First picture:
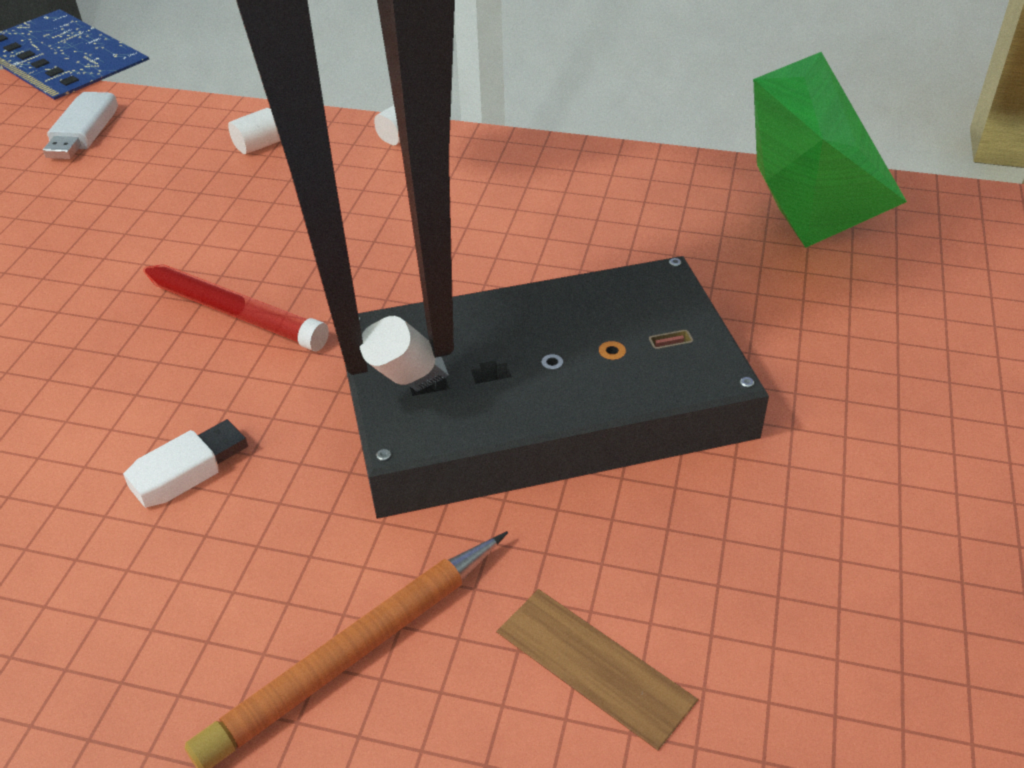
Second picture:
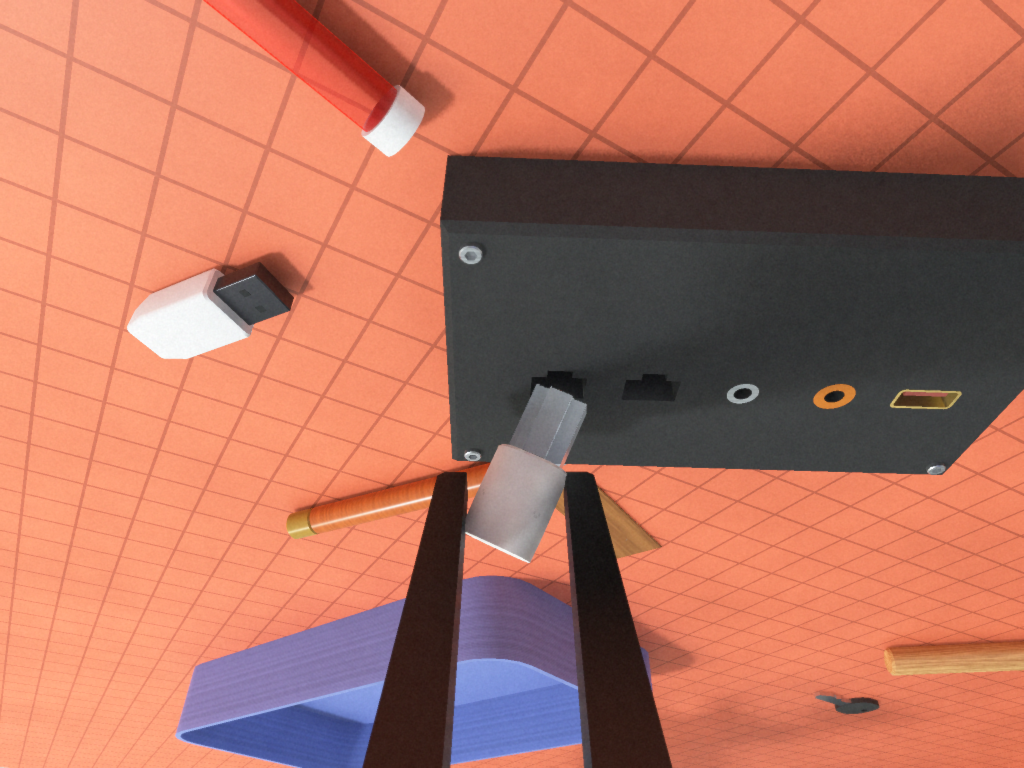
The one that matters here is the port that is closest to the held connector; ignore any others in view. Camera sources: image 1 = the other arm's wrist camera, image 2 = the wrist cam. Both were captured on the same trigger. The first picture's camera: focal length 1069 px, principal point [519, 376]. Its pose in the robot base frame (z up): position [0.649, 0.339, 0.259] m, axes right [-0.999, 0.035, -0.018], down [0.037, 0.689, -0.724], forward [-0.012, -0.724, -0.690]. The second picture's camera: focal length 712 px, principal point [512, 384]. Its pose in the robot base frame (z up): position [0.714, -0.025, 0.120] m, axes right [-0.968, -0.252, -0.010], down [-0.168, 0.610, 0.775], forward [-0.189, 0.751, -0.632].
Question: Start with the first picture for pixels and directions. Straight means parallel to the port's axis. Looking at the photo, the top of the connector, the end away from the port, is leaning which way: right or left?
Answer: left
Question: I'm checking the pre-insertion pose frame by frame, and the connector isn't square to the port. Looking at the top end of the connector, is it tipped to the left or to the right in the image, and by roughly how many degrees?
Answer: To the left, about 20°
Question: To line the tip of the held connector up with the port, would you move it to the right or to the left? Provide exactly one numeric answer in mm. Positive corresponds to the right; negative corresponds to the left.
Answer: -0.6
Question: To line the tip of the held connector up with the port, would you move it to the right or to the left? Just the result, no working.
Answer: left
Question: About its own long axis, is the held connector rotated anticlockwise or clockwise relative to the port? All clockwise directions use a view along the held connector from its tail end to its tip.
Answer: anticlockwise
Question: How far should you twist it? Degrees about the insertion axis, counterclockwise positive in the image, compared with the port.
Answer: -3
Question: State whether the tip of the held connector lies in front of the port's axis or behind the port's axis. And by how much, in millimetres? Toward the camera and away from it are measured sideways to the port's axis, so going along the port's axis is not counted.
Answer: behind, 1.0 mm
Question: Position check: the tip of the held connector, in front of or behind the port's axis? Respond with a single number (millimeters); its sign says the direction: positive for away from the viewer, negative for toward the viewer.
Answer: +1.0
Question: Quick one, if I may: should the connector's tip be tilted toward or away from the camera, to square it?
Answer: Toward
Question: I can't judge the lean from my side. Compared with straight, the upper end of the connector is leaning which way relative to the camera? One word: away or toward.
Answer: toward
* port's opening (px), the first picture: [428, 385]
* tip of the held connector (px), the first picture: [429, 374]
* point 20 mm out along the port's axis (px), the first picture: [423, 338]
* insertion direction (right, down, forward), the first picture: [0.02, 0.72, 0.69]
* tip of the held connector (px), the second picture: [562, 397]
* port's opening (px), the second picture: [558, 387]
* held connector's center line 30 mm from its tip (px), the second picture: [504, 525]
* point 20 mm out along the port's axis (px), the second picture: [561, 464]
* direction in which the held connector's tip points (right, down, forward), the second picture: [0.41, -0.88, 0.25]
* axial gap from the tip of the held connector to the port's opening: 3.5 mm
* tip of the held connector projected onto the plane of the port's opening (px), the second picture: [561, 385]
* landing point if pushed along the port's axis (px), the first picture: [430, 382]
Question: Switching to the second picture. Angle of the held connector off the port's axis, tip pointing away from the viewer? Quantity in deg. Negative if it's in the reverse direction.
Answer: -21
